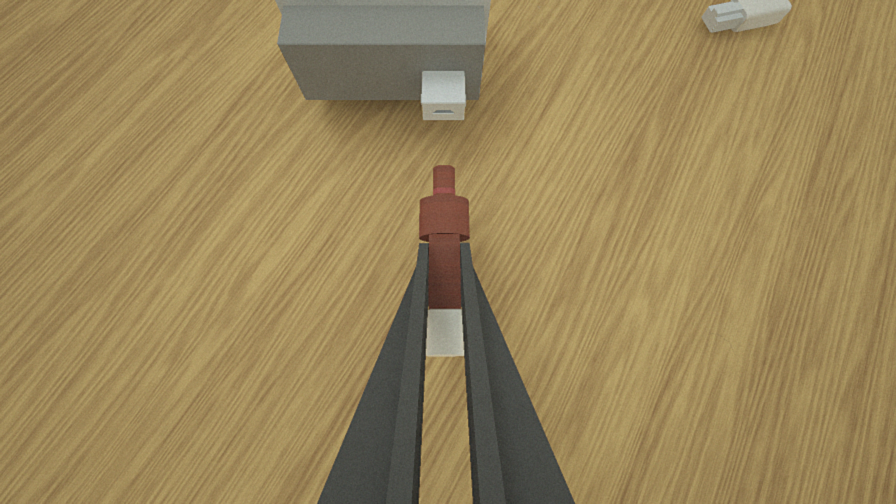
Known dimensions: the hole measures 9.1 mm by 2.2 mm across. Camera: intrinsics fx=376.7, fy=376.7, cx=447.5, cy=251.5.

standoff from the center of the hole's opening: 27.9 mm
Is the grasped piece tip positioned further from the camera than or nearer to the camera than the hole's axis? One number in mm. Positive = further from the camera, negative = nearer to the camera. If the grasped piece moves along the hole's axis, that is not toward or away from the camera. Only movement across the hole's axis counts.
-1.7
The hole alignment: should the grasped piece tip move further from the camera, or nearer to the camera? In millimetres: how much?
1.7 mm further
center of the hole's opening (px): x=443, y=111
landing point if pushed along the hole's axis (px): x=443, y=109
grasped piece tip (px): x=443, y=166
